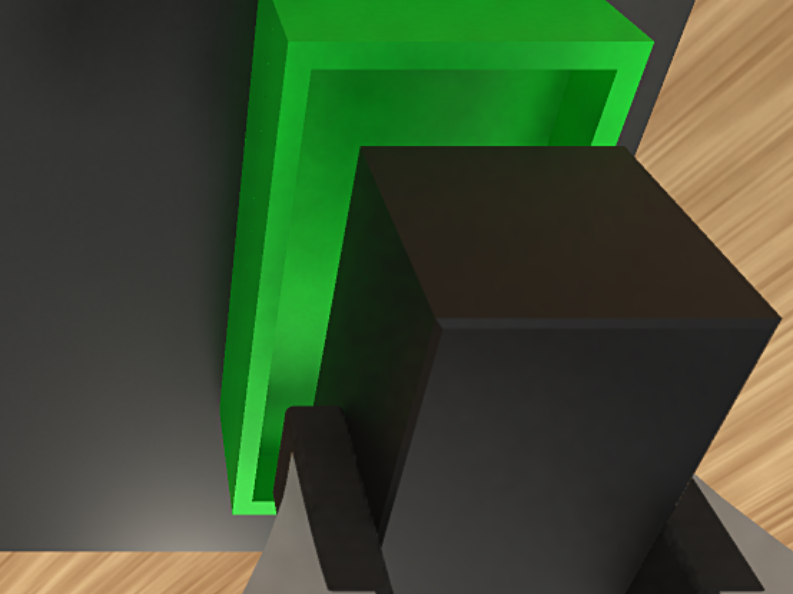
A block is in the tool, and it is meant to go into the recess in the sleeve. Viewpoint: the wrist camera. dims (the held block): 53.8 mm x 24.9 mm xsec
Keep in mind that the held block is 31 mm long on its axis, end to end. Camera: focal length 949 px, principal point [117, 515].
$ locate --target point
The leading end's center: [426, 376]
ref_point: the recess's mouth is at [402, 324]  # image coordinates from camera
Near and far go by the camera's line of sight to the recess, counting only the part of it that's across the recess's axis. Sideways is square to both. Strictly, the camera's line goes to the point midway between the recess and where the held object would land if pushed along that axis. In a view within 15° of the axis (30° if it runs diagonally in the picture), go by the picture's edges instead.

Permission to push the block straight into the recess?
Yes. It's lined up and straight, so slide it straight in.
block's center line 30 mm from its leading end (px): [502, 570]
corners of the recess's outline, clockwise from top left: [311, 69], [617, 69], [465, 501], [252, 501]
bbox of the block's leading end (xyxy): [292, 149, 615, 538]
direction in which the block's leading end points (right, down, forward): [0.00, -0.70, 0.72]
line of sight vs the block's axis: 40°
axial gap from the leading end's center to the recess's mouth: 10.1 mm
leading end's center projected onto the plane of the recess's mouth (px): [406, 327]
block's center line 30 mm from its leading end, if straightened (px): [502, 570]
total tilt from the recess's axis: 0°
